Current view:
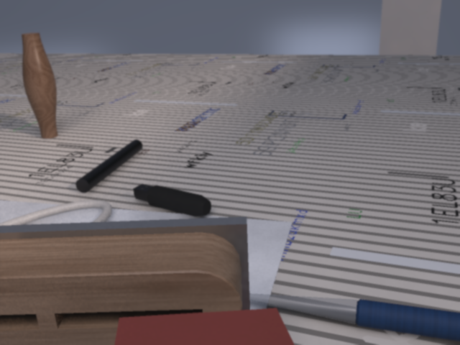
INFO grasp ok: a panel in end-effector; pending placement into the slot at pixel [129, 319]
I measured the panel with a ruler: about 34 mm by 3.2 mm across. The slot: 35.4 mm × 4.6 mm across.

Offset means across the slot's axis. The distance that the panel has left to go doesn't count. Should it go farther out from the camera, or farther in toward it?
Farther out from the camera, 11 mm.
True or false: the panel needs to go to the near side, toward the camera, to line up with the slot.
False
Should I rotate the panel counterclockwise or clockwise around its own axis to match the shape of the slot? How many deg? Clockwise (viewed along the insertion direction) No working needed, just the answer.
Counterclockwise, 3°
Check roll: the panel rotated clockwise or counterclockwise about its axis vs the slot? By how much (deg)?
Clockwise, 3°
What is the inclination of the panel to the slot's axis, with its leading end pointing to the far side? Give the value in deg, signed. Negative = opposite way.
12
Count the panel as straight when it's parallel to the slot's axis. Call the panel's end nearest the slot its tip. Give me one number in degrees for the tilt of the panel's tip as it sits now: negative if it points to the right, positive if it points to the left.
+6°
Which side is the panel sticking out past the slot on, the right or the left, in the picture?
right
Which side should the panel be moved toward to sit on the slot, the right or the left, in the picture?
left
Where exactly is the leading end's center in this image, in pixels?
(199, 319)
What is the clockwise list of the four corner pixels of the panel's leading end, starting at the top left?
(119, 317), (276, 307), (276, 321), (120, 331)
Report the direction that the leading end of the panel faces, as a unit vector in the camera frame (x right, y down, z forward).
[-0.12, -0.19, 0.97]
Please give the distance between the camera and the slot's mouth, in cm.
12.6 cm
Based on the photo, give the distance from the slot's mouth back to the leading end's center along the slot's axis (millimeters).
9 mm
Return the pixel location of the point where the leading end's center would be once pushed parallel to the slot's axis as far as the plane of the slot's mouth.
(201, 295)
